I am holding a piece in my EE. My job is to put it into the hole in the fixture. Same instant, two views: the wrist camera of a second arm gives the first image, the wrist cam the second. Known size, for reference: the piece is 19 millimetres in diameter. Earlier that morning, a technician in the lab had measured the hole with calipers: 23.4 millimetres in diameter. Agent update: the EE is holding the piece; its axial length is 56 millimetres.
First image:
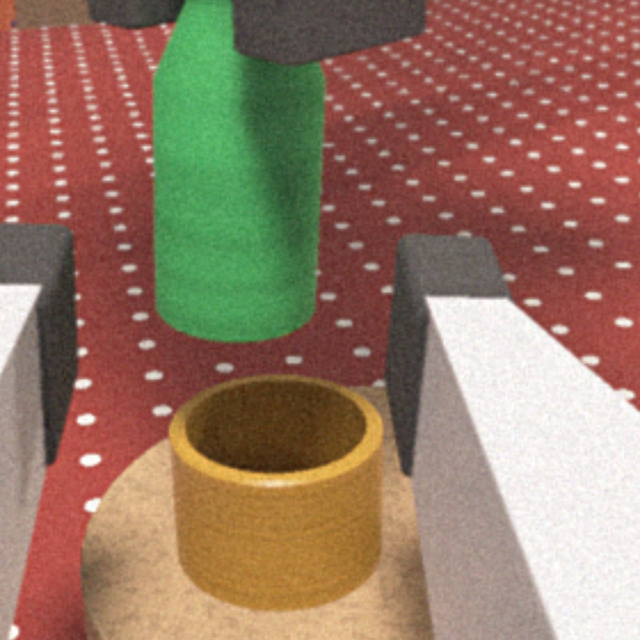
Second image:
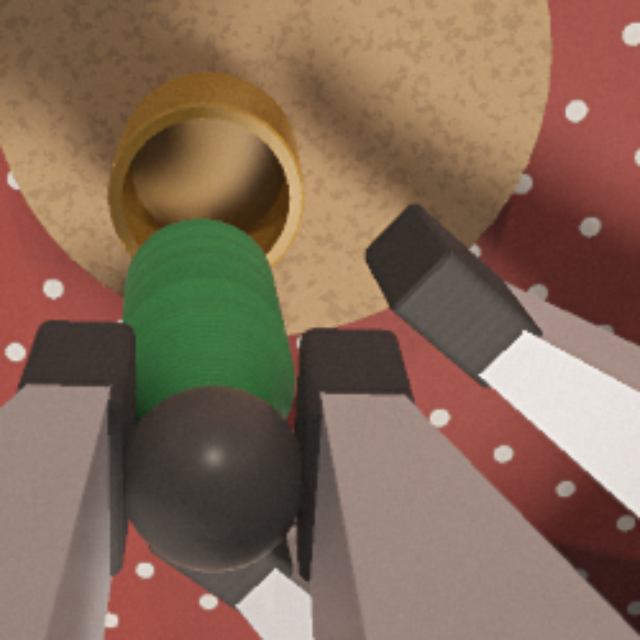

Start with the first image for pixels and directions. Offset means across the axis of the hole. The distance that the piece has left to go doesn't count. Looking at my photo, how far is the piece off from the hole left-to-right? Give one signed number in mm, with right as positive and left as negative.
-4.5 mm
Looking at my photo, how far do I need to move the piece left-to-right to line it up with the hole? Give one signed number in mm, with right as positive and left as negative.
+4.5 mm
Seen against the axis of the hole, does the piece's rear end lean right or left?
right
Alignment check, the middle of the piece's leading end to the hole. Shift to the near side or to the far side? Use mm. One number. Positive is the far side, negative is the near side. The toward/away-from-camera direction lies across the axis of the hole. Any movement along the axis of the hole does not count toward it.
3.4
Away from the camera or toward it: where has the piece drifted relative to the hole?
Toward it
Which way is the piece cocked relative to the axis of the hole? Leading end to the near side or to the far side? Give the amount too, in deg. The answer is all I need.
far side, 1°
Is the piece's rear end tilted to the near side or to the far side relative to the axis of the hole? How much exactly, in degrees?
near side, 1°
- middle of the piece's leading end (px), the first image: (235, 307)
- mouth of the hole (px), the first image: (275, 423)
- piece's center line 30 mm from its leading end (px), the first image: (239, 61)
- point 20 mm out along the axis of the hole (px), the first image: (271, 280)
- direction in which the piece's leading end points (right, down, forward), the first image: [-0.01, 0.92, 0.40]
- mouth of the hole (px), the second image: (205, 200)
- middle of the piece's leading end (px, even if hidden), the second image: (199, 289)
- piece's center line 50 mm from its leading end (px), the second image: (214, 492)
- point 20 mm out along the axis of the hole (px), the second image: (202, 253)
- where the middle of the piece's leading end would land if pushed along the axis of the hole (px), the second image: (203, 238)
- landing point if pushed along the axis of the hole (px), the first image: (240, 438)
